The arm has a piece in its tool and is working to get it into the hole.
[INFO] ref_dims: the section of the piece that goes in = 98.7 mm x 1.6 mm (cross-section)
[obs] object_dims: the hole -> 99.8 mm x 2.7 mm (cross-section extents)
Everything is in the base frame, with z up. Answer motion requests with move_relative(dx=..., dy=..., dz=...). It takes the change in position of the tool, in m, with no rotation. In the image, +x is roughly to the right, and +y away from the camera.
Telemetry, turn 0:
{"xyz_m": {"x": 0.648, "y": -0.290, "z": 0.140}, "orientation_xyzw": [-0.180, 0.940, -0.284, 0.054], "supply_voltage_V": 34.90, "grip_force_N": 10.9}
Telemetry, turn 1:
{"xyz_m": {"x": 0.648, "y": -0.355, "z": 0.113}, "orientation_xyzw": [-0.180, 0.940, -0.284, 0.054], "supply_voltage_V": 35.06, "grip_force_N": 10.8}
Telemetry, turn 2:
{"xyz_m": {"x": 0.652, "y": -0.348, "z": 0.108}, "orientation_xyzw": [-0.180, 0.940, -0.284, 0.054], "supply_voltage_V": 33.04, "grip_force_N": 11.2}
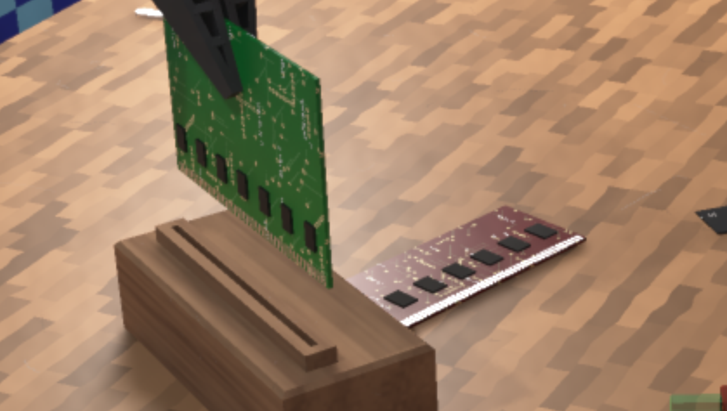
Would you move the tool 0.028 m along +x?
move_relative(dx=0.028, dy=0.000, dz=0.000)

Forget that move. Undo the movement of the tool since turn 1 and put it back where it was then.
move_relative(dx=-0.004, dy=-0.007, dz=0.005)

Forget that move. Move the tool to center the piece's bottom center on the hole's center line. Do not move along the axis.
move_relative(dx=-0.004, dy=0.011, dz=0.000)
